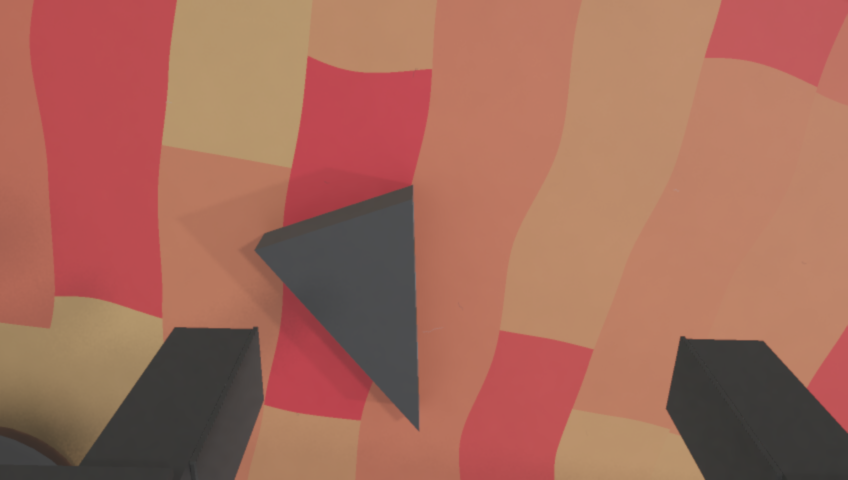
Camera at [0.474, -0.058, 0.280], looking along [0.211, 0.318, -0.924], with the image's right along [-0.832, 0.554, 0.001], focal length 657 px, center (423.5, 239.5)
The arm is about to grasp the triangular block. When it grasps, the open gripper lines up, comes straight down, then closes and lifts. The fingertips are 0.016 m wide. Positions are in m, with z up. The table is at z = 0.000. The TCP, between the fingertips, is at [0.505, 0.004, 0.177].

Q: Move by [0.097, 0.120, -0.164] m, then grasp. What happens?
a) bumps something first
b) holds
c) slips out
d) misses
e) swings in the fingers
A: d
